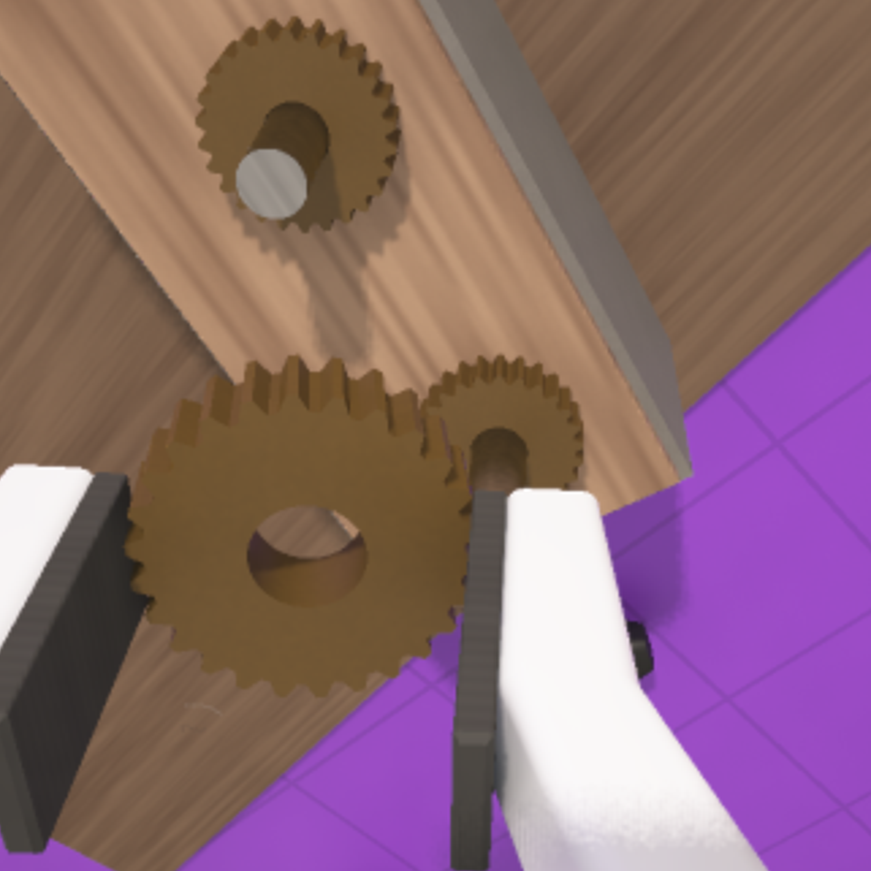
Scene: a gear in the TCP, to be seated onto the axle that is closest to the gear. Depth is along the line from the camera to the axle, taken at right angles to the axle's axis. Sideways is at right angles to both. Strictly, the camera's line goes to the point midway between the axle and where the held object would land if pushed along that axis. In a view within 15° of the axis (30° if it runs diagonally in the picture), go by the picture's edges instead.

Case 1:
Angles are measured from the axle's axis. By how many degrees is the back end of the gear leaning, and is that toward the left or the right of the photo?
6.0°, toward the right.

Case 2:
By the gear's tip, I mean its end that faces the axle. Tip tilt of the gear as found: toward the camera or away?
As found, the tip is tilted 7.6° away from the camera.

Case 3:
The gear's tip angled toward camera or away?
away

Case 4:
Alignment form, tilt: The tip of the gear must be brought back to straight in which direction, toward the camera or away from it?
The tip must be brought back 7.6° toward the camera.

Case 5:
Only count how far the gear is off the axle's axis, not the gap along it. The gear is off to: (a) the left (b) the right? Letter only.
b

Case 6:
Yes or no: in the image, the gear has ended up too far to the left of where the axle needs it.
No
